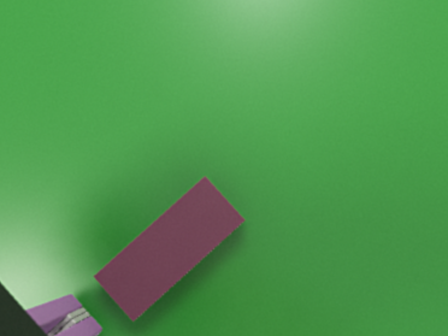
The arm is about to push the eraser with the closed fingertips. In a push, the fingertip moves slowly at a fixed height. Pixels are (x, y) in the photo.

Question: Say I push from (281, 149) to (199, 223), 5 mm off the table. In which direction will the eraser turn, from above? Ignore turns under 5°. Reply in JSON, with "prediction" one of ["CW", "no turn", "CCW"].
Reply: {"prediction": "no turn"}
